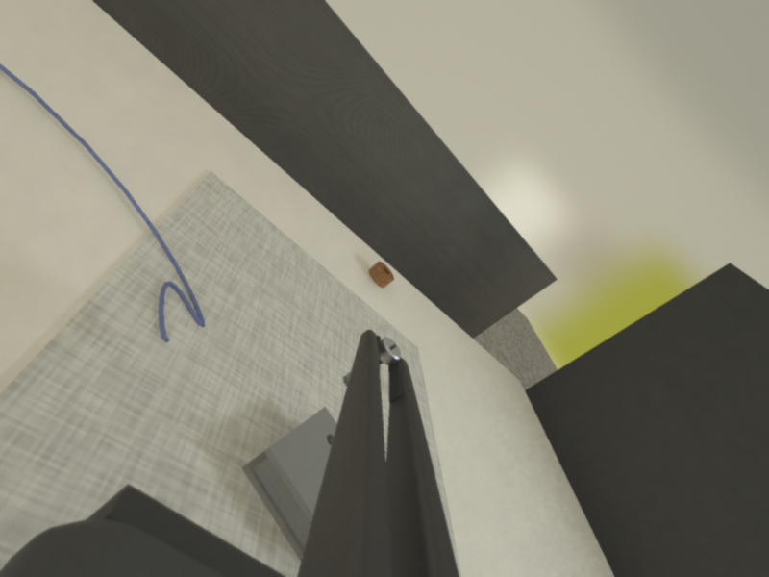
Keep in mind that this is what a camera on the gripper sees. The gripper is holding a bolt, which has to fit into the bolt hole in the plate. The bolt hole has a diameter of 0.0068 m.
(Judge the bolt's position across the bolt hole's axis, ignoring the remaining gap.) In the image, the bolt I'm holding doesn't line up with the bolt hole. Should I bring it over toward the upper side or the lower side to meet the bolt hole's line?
lower

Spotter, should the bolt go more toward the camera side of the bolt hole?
No
